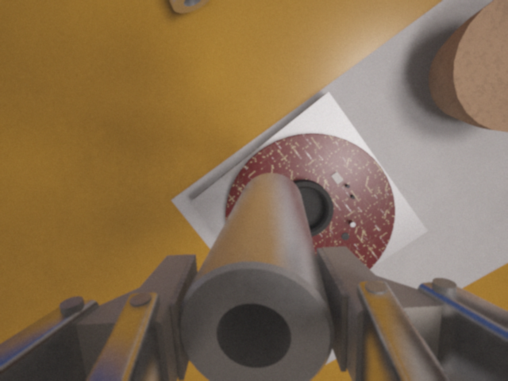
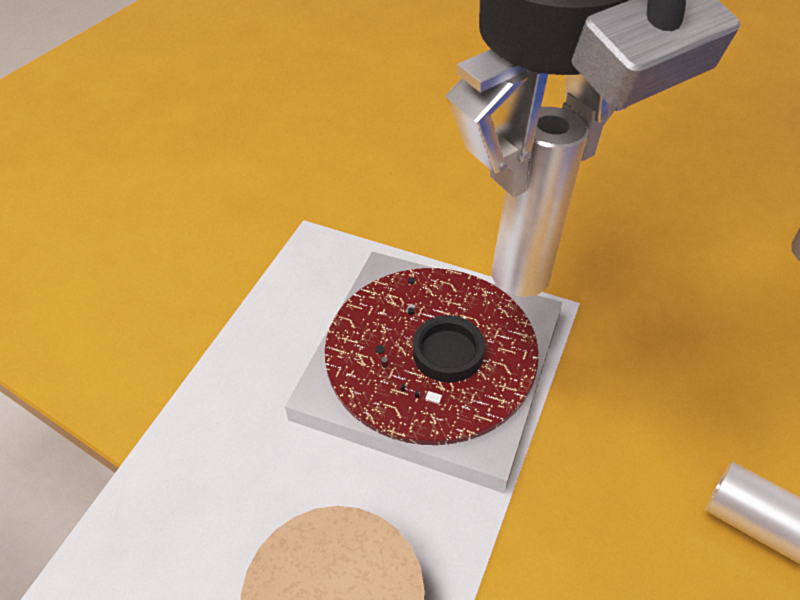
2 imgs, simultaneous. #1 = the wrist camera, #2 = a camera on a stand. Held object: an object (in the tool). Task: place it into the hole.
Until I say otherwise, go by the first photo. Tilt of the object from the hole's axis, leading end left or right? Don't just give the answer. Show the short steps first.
Leading end at [271, 203]
50 mm back along its center line: [266, 235]
If it were straight, that would be at [273, 233]
The difference has a component of 7.0 px left
At about 2.3 px/mm, that's 7.0 / 2.3 = 3.0 mm
Its tail end leans asin(3.0 / 50) = 3° that way, so its leading end points right
Final answer: Right

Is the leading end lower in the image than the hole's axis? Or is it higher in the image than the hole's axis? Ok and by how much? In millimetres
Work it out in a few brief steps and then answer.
Leading end at [271, 203], hole at [304, 210]
Gap along the axis ≈ 82.7 mm
Pushed straight in, it lands at [268, 178]
Its miss has a component of 32.1 px up in the image
Scale that way ≈ 1.1 px/mm
Offset = 32.1 / 1.1 = 29.2 mm
Final answer: 29.2 mm higher
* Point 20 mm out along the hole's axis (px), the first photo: [307, 217]
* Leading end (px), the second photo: [520, 275]
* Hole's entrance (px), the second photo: [448, 343]
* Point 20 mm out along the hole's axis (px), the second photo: [449, 326]
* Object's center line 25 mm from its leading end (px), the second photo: [526, 246]
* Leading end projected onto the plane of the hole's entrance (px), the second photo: [508, 352]

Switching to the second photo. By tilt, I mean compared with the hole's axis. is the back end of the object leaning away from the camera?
yes

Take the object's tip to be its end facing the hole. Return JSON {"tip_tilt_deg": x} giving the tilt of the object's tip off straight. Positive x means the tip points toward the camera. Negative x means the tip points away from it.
{"tip_tilt_deg": 3}
